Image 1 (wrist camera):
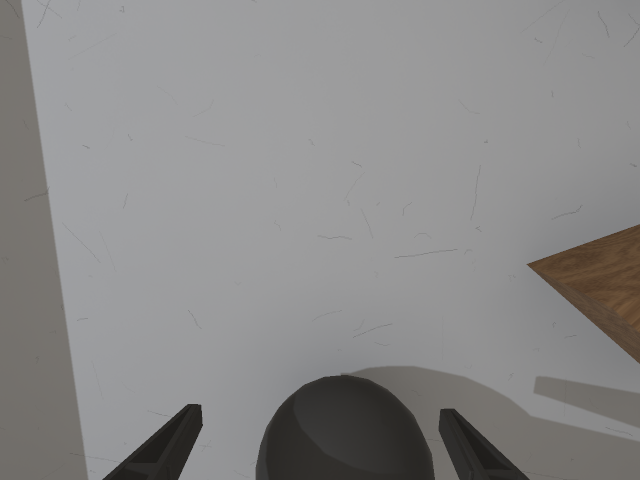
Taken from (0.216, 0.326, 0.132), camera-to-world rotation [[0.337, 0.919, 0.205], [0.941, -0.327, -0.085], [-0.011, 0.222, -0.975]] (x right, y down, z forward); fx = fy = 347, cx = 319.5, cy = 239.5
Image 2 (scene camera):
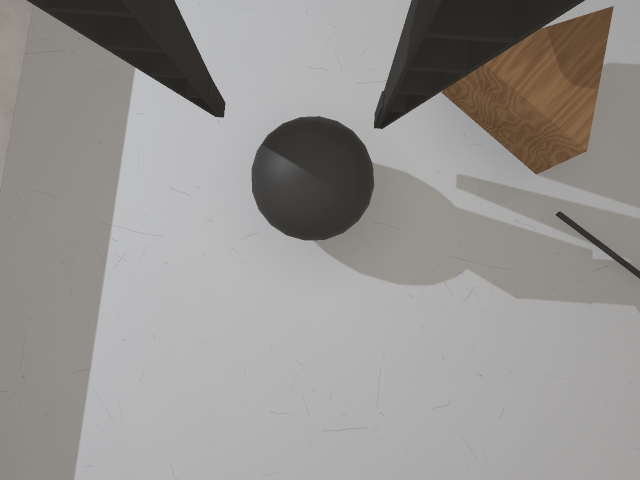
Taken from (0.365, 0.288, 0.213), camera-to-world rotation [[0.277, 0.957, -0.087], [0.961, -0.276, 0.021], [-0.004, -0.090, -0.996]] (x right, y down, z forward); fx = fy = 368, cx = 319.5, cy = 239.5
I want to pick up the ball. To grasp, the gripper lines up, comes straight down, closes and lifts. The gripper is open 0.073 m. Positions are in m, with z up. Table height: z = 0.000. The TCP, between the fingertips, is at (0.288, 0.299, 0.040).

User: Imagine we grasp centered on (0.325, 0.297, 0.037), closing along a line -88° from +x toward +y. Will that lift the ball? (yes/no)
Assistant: yes
